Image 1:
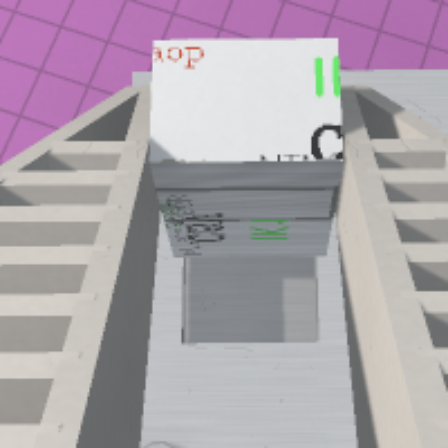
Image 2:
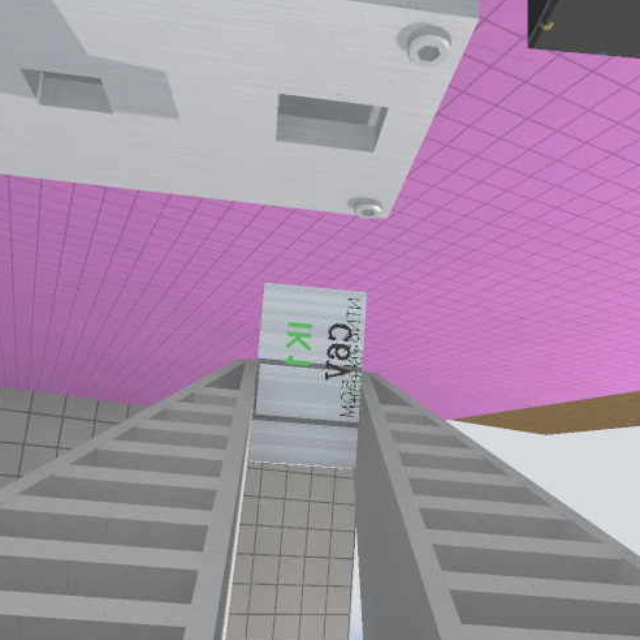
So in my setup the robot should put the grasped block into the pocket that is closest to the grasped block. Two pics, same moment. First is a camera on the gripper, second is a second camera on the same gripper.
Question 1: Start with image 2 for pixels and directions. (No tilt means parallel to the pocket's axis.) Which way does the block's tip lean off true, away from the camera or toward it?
Toward
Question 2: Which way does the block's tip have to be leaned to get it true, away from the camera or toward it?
Away
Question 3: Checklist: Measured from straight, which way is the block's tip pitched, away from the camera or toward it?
The tip is pitched 3° toward the camera.
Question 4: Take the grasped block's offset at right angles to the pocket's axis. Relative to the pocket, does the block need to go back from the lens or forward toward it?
Forward toward the lens, 3.7 mm.
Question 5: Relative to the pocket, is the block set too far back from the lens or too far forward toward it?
Too far back from the lens, 3.7 mm.
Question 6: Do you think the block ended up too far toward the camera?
No
